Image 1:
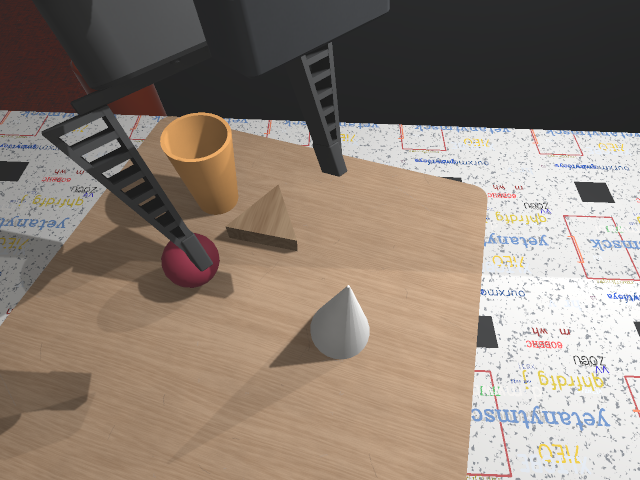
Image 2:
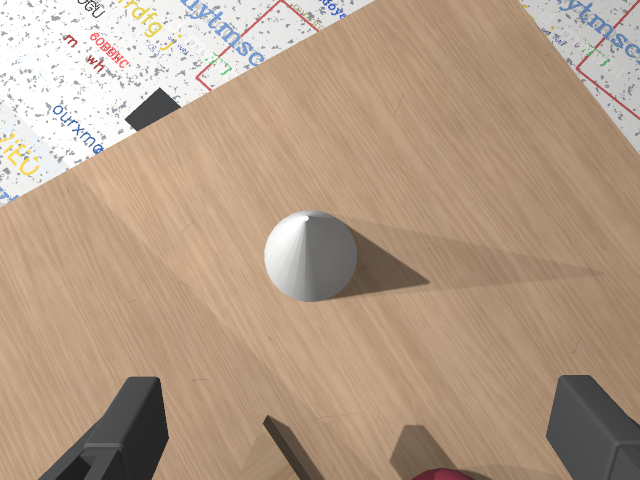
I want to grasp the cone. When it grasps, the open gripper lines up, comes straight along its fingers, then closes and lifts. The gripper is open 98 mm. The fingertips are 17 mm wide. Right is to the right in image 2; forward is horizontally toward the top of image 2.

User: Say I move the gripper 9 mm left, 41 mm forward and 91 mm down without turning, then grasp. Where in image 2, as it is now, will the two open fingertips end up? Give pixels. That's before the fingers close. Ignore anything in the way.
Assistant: (217, 278) and (423, 277)

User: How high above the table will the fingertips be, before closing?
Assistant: 39 mm

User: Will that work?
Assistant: No

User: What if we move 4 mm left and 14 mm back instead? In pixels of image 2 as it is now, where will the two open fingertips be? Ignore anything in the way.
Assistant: (147, 470) and (541, 468)

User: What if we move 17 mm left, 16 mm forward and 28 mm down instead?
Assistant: (145, 340) and (449, 339)
